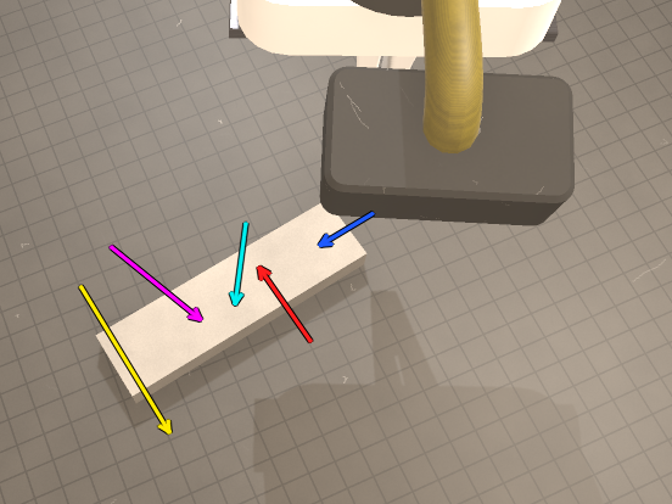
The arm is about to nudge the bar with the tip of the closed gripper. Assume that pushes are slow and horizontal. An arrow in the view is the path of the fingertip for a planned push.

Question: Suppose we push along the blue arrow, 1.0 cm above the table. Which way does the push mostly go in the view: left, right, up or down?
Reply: left

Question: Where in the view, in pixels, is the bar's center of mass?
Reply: [234, 298]

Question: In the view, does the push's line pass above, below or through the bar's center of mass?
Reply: Through it

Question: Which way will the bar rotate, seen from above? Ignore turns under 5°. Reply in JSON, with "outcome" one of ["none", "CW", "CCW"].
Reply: {"outcome": "none"}
